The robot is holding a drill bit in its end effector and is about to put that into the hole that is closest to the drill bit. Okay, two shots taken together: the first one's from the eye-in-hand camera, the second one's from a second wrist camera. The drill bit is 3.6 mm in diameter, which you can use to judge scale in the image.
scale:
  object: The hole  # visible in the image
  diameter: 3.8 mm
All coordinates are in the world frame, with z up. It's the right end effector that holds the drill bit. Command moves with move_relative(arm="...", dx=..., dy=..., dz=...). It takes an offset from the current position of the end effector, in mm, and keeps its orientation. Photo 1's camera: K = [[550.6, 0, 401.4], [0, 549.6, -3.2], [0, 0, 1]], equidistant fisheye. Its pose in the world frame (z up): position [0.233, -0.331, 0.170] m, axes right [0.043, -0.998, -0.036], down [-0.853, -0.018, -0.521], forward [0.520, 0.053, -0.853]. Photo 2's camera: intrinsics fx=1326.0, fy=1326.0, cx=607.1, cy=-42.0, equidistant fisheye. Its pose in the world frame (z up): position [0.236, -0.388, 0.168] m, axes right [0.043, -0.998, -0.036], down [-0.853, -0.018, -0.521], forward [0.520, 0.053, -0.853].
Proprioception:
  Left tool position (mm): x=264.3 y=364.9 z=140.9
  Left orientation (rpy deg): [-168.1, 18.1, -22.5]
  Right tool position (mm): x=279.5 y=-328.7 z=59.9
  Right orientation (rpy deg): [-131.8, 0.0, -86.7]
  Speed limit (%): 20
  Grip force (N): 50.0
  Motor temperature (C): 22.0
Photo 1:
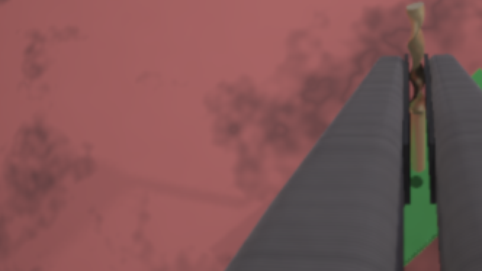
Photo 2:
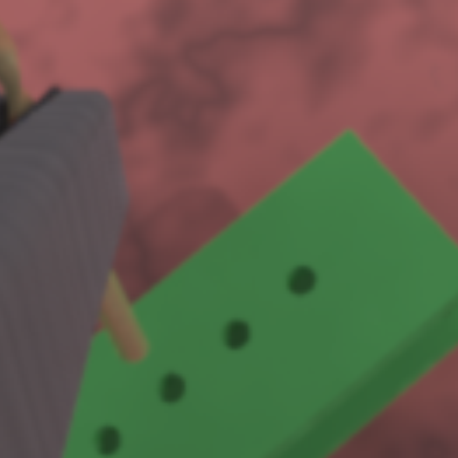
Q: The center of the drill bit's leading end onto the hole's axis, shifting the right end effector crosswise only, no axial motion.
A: move_relative(arm="right", dx=-0.8, dy=0.7, dz=0.0)
